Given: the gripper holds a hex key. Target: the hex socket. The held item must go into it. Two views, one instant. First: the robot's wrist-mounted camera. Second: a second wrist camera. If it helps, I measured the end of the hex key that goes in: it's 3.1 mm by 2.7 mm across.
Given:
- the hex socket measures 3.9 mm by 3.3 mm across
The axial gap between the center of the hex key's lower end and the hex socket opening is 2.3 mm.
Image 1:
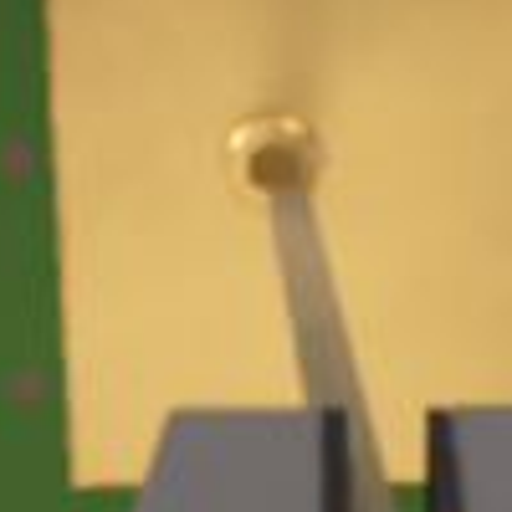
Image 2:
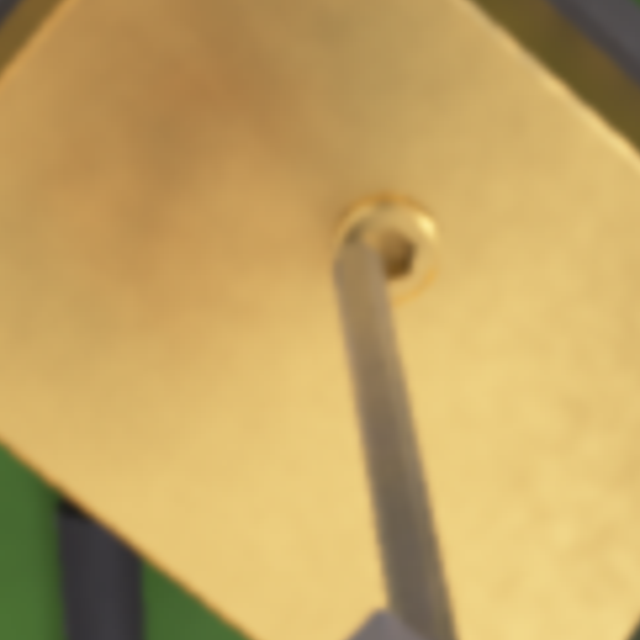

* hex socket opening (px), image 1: (273, 168)
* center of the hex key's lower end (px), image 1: (289, 204)
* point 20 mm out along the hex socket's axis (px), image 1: (271, 284)
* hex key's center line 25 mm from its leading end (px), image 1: (313, 308)
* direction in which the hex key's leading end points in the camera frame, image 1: [-0.07, -0.29, 0.95]
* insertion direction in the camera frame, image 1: [-0.01, -0.41, 0.91]
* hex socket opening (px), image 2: (386, 255)
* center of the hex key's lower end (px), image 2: (355, 261)
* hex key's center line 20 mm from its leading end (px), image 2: (384, 414)
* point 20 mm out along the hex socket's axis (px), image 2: (397, 363)
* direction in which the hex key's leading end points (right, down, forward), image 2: [-0.08, -0.54, 0.84]
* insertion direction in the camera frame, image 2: [-0.02, -0.43, 0.90]
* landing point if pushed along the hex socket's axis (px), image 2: (355, 249)
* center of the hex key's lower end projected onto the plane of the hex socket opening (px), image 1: (289, 192)
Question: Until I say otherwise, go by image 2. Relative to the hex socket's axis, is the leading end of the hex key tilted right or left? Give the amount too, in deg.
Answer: 2.7° left
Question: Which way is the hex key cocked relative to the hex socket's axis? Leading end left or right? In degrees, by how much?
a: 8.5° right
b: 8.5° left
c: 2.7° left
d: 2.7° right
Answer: c
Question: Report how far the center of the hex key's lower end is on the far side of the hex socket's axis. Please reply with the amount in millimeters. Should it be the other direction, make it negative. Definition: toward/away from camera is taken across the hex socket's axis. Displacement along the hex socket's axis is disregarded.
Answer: -0.5
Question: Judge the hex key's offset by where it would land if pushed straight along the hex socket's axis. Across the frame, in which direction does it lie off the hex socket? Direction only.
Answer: left
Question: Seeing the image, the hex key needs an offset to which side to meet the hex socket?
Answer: The right
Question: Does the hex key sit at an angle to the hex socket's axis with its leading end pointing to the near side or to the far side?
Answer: near side
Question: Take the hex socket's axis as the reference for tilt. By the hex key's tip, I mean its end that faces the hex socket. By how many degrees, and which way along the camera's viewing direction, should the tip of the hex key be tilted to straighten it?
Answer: 7.4° away from the camera
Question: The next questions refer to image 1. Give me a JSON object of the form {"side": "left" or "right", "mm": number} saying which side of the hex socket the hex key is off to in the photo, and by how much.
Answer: {"side": "right", "mm": 1.1}
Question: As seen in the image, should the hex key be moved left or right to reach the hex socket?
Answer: Left
